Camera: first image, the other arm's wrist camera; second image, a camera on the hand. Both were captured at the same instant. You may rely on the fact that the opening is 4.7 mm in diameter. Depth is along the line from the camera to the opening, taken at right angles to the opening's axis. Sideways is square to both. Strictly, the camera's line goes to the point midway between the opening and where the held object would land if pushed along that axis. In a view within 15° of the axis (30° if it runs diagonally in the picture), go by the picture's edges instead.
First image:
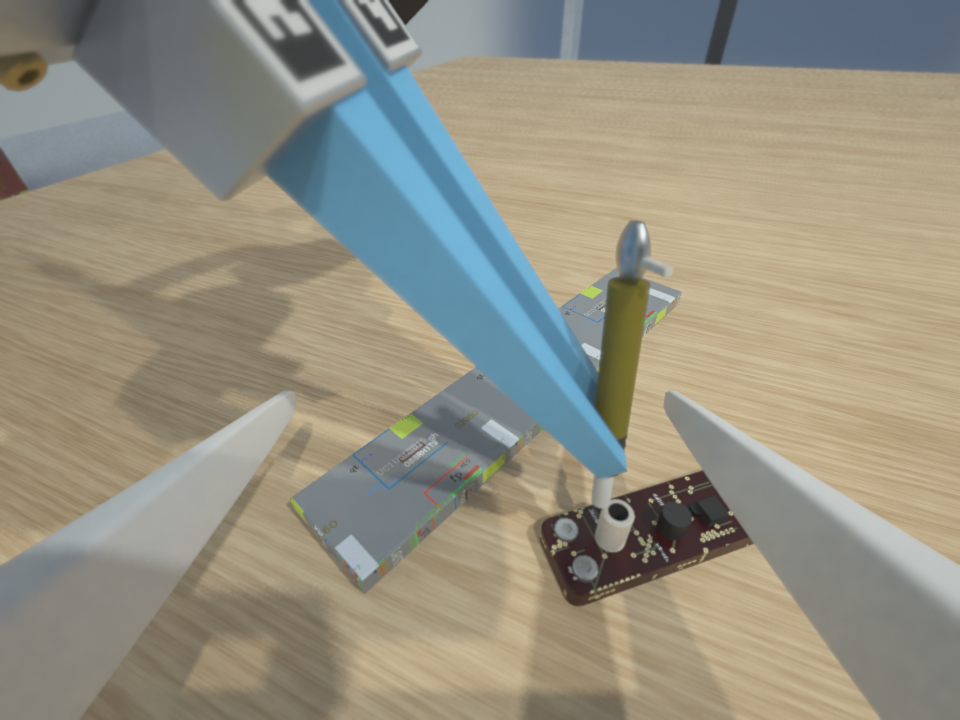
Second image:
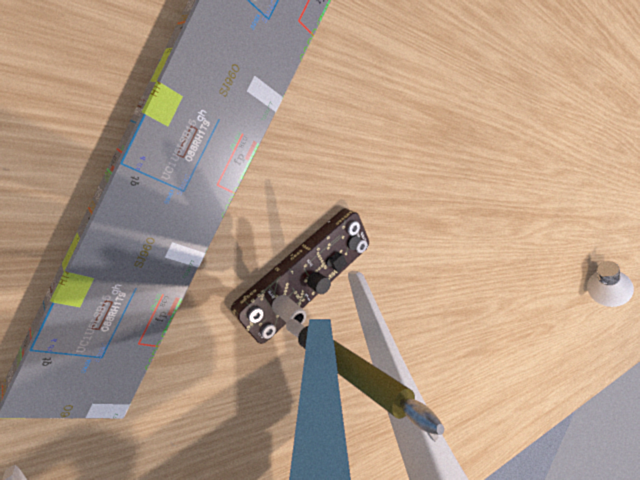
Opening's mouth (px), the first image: (618, 512)
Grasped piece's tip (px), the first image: (600, 501)
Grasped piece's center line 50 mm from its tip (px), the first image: (627, 296)
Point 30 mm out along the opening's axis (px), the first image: (647, 424)
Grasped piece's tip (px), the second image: (291, 324)
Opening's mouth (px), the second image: (298, 319)
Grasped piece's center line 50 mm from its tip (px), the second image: (396, 398)
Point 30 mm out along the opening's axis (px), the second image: (355, 368)
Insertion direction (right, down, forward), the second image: [-0.59, -0.33, 0.73]
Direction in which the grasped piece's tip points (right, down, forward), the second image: [-0.54, -0.16, 0.82]
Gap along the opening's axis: 2.1 mm
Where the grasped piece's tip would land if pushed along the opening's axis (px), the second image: (287, 321)
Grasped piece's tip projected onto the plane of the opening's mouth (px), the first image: (599, 506)
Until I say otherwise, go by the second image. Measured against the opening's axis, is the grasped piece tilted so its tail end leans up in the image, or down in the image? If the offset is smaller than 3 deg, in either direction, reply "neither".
Up
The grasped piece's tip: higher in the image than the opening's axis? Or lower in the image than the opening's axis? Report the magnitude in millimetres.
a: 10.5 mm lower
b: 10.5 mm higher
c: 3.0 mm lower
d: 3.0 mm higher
c
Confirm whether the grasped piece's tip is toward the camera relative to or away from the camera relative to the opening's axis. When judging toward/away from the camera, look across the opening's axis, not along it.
Toward
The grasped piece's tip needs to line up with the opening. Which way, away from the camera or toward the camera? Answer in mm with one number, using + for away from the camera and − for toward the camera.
3.2
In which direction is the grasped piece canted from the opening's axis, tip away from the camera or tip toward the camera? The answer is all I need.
Away
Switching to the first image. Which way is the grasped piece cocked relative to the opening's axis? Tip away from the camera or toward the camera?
Toward
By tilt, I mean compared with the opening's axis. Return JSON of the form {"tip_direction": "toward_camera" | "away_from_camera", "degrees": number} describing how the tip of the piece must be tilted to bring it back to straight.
{"tip_direction": "away_from_camera", "degrees": 10}
